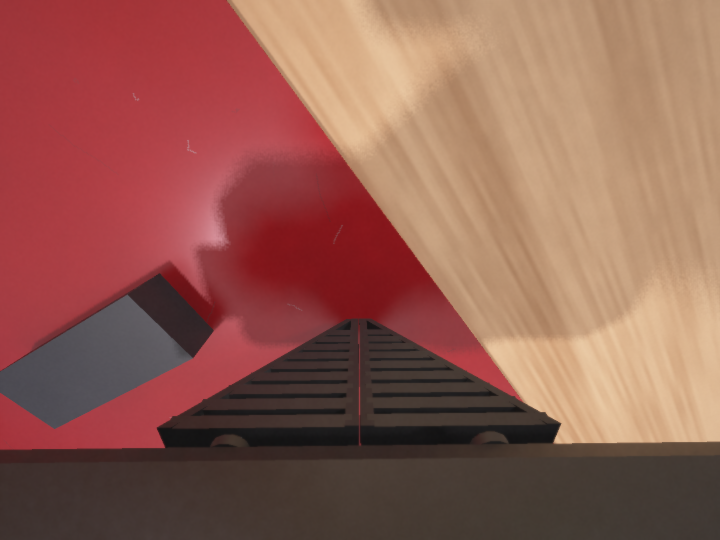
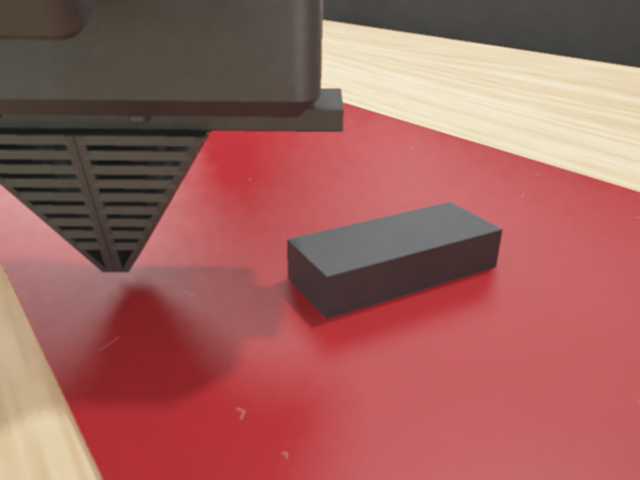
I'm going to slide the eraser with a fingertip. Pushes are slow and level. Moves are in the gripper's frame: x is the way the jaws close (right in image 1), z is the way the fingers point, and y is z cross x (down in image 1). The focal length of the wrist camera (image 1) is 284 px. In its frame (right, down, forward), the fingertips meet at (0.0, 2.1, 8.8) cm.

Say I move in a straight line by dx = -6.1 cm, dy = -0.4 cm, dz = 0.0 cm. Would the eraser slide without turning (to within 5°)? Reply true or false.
false

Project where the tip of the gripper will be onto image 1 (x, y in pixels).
(156, 328)
